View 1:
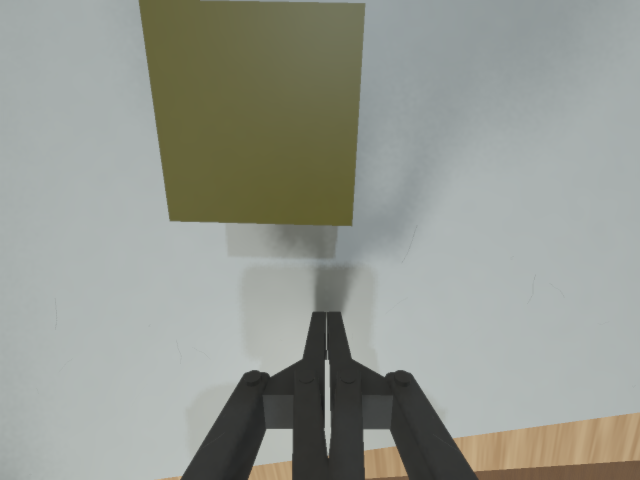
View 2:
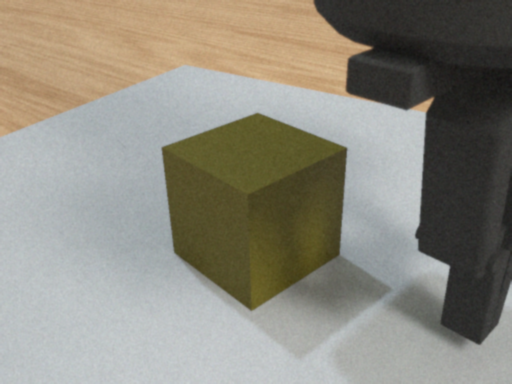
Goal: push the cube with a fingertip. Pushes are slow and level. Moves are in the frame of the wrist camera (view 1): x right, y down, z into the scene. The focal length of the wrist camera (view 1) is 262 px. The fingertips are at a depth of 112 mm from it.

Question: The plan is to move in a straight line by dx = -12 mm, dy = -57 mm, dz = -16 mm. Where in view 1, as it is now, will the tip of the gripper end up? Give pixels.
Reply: (294, 182)

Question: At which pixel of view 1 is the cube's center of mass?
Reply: (275, 135)

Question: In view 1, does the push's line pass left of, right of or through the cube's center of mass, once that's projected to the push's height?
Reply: Through it

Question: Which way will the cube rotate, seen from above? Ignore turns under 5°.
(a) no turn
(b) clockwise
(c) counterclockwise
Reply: a

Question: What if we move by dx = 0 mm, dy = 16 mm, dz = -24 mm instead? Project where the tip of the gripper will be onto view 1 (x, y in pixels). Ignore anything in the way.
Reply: (328, 395)

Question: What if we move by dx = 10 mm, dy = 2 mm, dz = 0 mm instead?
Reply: (349, 329)
